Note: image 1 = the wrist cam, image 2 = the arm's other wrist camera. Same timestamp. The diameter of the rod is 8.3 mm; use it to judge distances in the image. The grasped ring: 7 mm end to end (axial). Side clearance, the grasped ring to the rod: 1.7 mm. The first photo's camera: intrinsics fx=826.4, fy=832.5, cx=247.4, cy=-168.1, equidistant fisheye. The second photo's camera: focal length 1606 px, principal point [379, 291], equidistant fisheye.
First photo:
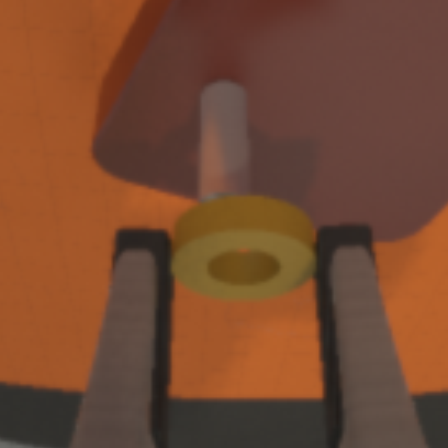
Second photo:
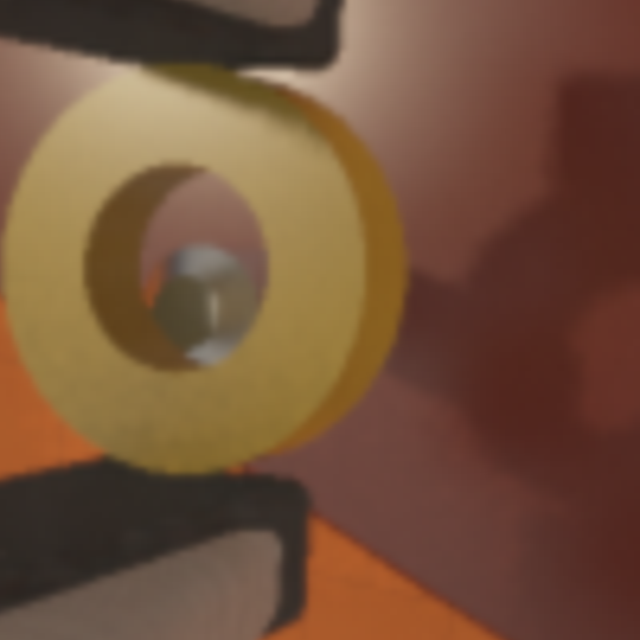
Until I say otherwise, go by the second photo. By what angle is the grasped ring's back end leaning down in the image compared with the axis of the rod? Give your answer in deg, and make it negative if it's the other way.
0
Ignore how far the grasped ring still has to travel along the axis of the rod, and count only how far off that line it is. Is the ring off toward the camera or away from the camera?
toward the camera
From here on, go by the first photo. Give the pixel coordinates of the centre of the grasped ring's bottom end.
[243, 233]
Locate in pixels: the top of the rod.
[224, 215]
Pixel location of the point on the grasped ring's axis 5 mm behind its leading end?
[243, 258]
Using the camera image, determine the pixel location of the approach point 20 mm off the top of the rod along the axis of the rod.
[224, 324]
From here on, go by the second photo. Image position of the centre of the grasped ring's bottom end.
[226, 267]
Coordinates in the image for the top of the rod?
[184, 313]
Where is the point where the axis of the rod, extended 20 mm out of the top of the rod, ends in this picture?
[1, 325]
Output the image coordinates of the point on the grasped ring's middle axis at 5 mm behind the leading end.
[187, 268]
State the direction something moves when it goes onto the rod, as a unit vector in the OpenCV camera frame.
[0.35, -0.02, 0.94]
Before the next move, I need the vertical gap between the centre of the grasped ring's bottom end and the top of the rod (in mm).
1.4 mm
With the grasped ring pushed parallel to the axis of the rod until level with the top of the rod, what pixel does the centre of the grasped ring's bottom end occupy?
[236, 267]
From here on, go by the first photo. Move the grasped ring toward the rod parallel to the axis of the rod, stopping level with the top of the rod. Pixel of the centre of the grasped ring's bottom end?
[243, 226]
